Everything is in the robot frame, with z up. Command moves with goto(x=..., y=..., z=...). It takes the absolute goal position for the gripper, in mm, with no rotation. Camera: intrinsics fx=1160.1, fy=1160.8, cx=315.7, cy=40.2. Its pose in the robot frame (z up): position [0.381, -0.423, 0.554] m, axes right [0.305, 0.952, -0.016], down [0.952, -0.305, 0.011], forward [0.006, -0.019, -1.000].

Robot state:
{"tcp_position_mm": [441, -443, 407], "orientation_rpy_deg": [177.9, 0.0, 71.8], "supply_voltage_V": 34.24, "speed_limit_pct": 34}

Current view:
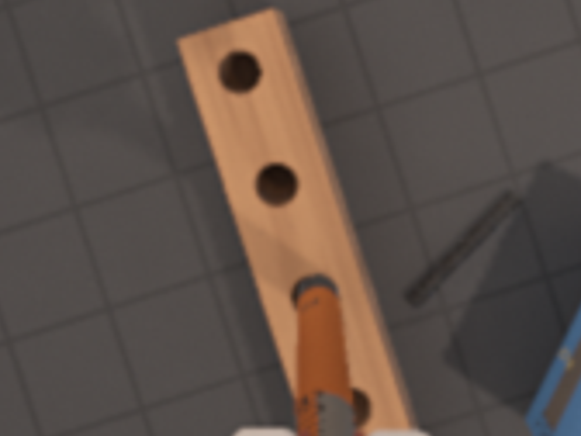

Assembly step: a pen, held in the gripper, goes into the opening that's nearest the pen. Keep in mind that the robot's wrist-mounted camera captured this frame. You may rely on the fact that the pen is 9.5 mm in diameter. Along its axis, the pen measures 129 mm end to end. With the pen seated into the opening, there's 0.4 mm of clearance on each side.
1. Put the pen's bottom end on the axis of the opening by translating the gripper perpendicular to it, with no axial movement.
goto(x=442, y=-444, z=407)

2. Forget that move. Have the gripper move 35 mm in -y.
goto(x=441, y=-478, z=407)
